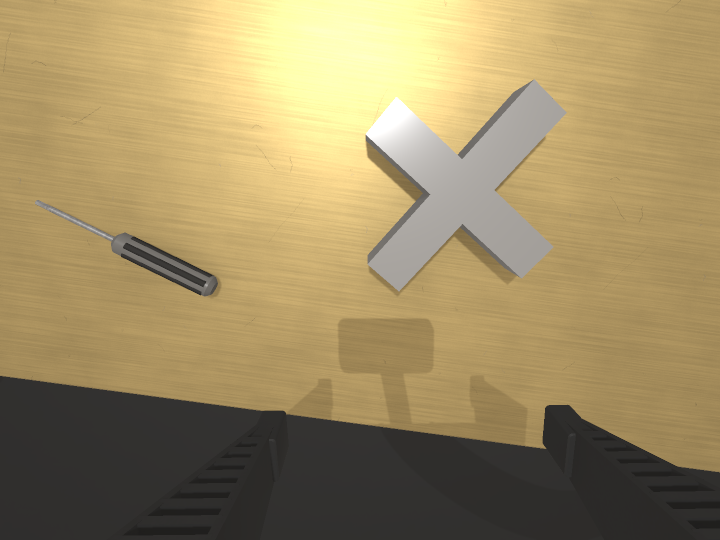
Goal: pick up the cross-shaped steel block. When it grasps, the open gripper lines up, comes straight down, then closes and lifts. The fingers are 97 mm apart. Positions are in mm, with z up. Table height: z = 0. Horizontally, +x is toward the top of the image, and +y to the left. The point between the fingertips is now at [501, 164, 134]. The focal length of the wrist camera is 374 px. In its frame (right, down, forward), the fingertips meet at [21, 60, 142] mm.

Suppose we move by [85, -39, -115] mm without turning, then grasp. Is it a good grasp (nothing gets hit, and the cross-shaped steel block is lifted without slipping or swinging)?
Yes

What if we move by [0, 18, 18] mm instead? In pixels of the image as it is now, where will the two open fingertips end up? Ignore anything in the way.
[223, 463] and [514, 458]

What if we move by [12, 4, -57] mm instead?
[302, 339] and [488, 334]
